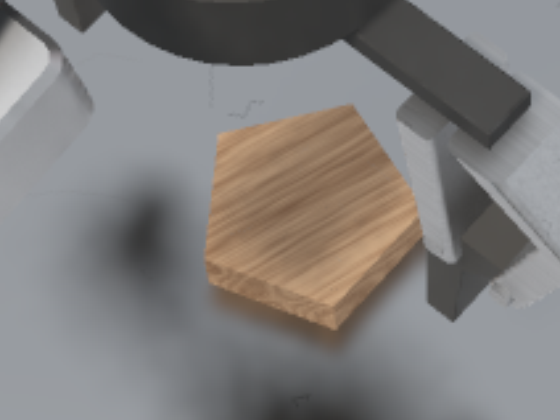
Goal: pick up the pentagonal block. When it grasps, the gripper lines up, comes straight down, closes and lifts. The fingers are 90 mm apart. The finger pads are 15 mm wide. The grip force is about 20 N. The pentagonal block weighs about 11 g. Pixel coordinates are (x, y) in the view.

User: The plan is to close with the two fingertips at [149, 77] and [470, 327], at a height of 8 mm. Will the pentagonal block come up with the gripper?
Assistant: Yes
